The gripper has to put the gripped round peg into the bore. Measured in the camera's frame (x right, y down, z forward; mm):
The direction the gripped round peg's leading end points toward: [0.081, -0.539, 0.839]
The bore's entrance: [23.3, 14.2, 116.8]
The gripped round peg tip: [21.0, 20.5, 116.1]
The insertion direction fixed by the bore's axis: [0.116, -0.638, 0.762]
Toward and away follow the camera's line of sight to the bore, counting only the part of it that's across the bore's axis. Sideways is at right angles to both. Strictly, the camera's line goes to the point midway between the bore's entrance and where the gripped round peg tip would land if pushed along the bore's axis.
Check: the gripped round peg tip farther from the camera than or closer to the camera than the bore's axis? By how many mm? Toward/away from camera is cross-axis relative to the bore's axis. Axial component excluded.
farther, 4.1 mm

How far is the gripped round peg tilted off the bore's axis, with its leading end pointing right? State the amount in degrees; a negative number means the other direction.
-3

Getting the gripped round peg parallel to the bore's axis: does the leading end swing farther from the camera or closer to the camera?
closer

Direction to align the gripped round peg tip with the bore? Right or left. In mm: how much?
right, 2.3 mm
